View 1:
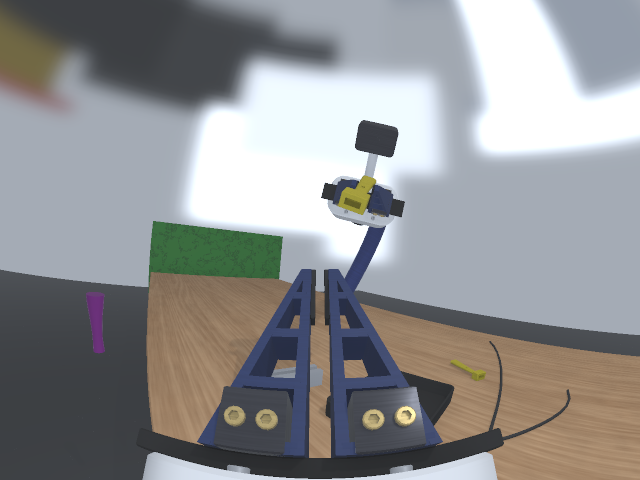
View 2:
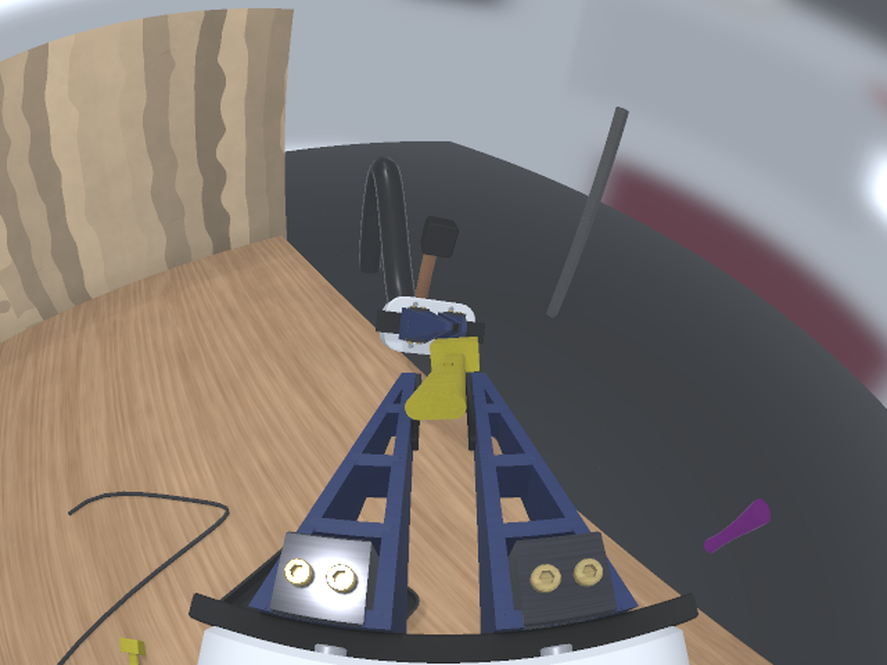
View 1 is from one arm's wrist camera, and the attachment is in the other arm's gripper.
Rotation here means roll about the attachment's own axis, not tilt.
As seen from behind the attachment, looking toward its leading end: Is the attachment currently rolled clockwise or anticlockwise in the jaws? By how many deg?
Anticlockwise, 5°

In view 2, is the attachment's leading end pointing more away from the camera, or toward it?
Away
